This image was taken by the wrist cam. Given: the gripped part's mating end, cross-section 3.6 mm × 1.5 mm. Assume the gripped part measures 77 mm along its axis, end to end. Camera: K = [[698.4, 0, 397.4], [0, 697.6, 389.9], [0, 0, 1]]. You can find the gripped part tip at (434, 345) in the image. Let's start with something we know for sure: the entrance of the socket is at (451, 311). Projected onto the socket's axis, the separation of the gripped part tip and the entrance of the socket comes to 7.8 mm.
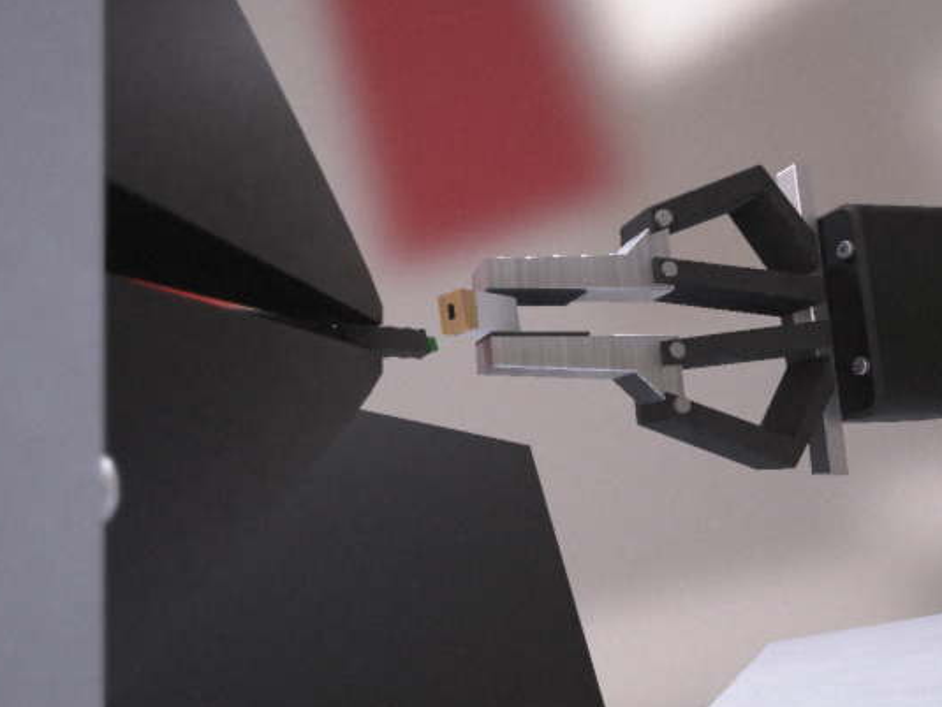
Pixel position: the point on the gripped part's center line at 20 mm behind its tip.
(376, 341)
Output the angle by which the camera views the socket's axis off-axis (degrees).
41°
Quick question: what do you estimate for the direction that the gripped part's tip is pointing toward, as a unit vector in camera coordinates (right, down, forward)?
[0.71, 0.00, 0.71]
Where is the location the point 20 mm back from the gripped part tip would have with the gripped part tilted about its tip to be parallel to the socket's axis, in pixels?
(376, 341)
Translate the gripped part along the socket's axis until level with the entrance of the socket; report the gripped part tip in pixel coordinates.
(454, 346)
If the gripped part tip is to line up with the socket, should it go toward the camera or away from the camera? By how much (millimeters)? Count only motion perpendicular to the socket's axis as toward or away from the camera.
away, 2 mm
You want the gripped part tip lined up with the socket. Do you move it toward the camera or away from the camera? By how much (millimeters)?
away, 2 mm
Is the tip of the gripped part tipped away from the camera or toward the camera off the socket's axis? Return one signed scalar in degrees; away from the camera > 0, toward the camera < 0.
0
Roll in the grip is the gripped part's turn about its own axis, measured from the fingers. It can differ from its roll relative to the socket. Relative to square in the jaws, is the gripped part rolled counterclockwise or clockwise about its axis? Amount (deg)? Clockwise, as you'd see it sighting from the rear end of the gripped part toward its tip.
Unclear from this view: probably between 14° counterclockwise and 53° counterclockwise. A closer look or another angle would help.
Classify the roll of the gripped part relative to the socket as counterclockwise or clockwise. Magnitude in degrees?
Hard to tell from this view: somewhere between 4° counterclockwise and 43° counterclockwise. I'd look again from closer, or from another side.
